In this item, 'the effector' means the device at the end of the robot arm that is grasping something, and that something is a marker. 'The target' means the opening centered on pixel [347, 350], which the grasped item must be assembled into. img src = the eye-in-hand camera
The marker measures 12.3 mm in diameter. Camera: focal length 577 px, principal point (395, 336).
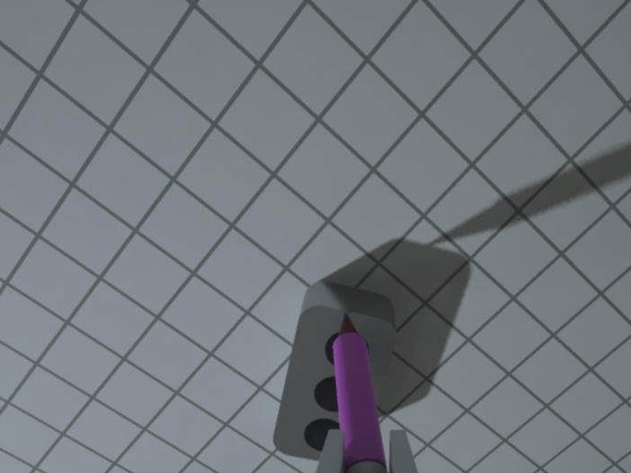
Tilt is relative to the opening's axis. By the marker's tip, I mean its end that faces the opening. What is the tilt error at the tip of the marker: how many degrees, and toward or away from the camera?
7° toward the camera

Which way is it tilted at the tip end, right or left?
left

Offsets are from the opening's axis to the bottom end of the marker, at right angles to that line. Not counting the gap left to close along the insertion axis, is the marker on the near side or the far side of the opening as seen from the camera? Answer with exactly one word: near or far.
near

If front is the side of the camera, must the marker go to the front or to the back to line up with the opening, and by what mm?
To the back, 17 mm.

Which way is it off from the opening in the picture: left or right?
Left

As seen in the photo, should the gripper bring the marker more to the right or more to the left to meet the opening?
It should bring it more to the right.

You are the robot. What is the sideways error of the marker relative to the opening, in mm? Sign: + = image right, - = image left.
-1 mm
